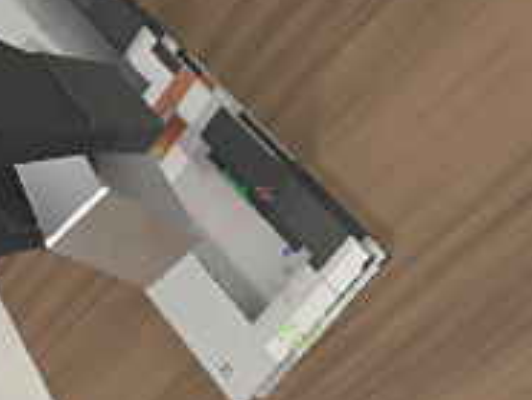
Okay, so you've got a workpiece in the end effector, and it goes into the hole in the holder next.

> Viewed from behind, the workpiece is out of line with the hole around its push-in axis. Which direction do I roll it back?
Counterclockwise
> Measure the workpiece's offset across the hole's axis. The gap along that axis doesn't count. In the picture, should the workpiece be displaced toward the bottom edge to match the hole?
Yes
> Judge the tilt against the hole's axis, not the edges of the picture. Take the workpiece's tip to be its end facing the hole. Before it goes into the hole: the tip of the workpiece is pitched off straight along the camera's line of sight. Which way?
Toward the lens
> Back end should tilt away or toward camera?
toward
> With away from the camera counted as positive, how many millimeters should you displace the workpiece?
-4.8 mm
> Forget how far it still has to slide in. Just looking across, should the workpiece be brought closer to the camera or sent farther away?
closer
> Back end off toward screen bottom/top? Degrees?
Toward screen top, 17.7°
